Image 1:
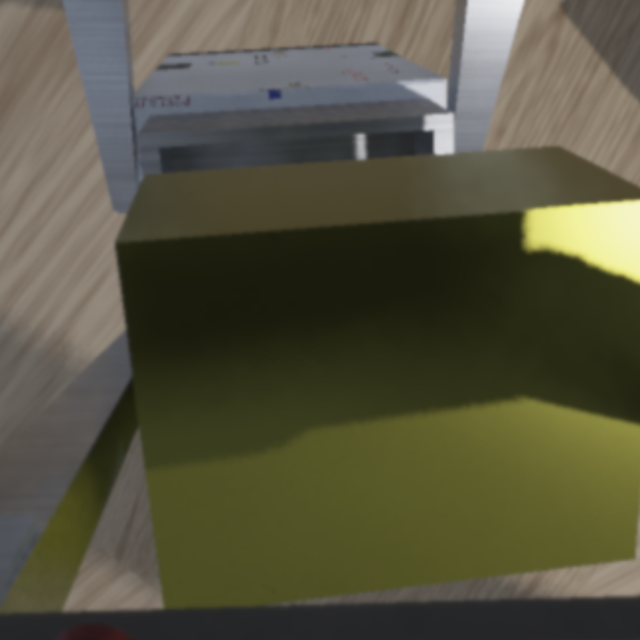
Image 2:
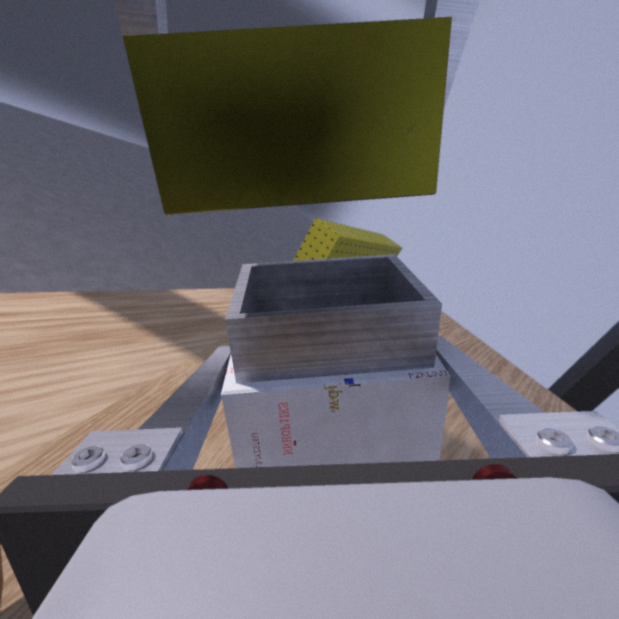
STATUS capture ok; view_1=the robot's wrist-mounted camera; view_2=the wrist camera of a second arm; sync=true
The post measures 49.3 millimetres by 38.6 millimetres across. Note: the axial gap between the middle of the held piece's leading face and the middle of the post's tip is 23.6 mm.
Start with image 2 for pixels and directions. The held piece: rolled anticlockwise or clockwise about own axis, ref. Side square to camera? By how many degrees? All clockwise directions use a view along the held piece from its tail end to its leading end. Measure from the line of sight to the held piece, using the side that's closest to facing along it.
2° anticlockwise
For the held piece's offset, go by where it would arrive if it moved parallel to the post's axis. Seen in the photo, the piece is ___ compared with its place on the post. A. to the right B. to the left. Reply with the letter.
B
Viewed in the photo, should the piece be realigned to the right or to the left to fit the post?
Right
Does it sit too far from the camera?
Yes.
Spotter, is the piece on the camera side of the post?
No
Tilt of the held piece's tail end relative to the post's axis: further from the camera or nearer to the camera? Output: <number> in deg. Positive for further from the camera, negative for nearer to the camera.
0
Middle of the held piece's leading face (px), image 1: (362,313)
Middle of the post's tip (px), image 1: (304,241)
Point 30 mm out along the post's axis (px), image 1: (321,312)
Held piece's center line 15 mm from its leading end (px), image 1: (380,361)
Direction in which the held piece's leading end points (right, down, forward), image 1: [-0.12, -0.31, 0.94]
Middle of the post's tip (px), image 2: (325,280)
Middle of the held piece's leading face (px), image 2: (298,190)
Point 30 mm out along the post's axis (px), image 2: (322,162)
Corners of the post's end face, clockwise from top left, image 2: (242,264), (394,254), (442,303), (225,319)
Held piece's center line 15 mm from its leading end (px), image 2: (293,123)
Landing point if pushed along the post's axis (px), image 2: (303,277)
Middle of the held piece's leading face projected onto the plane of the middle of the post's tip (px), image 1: (342,258)
